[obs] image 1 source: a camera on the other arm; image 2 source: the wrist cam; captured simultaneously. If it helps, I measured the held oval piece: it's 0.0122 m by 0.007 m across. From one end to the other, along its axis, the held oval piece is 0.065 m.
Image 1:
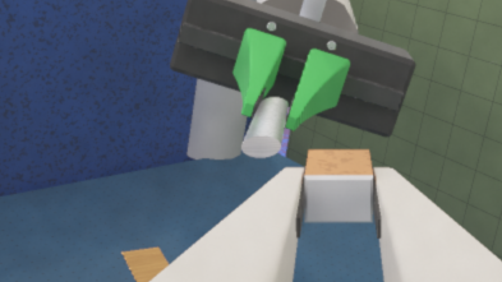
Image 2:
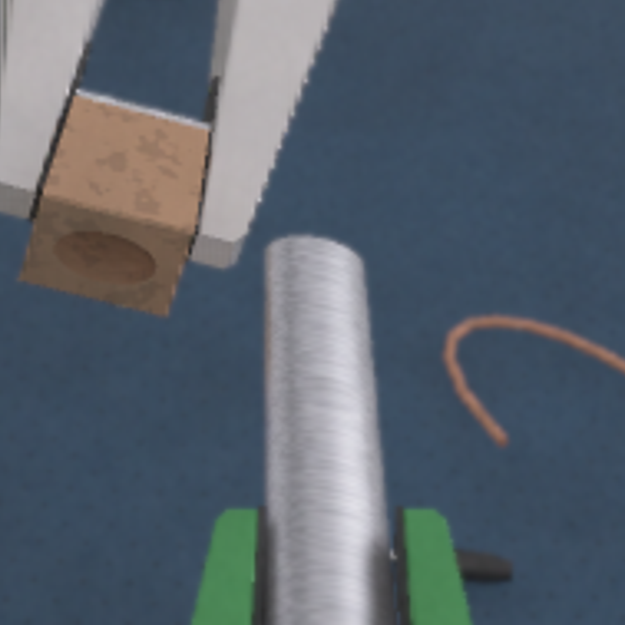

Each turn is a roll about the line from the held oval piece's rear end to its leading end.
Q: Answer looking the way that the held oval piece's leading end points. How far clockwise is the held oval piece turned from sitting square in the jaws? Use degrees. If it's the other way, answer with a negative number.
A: +19.5
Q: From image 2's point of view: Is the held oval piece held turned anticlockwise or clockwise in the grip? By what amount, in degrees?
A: 19.5 deg clockwise
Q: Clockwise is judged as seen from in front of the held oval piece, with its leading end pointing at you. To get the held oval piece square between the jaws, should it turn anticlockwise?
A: No
